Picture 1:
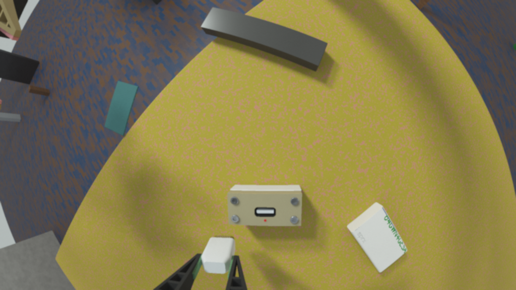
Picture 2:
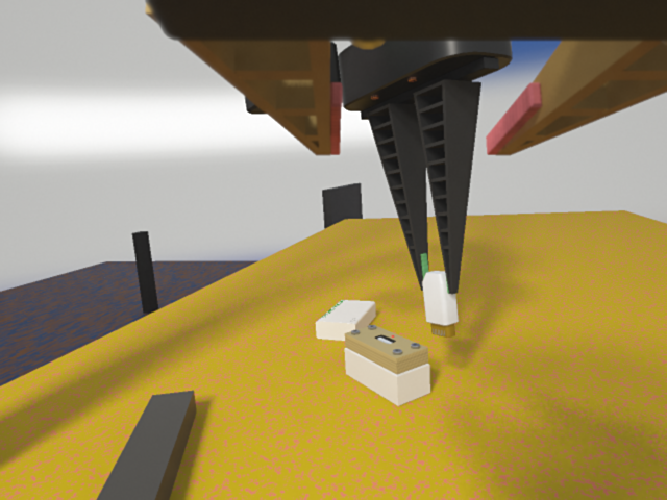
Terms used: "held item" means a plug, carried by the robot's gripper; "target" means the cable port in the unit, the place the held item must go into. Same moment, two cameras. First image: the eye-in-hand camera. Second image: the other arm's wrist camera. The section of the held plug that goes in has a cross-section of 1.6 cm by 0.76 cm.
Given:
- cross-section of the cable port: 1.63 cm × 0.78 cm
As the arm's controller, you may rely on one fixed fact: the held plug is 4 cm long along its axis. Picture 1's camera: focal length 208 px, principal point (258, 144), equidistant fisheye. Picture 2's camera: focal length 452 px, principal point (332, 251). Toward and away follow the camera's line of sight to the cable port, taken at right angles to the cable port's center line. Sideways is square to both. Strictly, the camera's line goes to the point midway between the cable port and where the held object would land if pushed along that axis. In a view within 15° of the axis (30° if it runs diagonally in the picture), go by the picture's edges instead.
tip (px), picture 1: (224, 239)
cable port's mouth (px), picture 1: (265, 212)
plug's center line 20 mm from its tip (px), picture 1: (219, 252)
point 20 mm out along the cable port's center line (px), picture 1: (262, 221)
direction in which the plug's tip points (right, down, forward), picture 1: [-0.01, -0.01, 1.00]
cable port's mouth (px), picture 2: (385, 339)
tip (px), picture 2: (443, 334)
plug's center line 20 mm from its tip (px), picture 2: (440, 303)
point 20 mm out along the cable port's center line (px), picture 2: (383, 310)
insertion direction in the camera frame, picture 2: [0.06, 0.98, 0.18]
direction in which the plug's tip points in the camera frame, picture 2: [0.12, 0.99, 0.08]
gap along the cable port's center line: 0.66 cm
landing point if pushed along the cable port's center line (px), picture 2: (443, 344)
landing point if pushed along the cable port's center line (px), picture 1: (226, 236)
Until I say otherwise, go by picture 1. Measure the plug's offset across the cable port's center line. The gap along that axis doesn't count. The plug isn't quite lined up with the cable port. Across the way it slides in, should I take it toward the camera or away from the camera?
toward
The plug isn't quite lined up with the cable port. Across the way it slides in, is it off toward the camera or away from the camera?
away
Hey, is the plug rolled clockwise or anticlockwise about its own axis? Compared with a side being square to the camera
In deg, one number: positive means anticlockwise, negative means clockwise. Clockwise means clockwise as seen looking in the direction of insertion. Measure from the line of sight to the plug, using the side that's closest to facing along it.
19.5
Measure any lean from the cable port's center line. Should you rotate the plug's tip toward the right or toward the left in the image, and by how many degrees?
Toward the right, 6.1°
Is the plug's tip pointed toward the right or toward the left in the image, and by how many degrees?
Toward the left, 6.1°
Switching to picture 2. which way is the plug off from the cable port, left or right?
right
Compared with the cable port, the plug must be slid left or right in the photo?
Left
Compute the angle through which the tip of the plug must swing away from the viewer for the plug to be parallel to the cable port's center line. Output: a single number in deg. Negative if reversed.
5.0
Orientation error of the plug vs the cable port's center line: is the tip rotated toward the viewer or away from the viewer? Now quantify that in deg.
5.0° toward
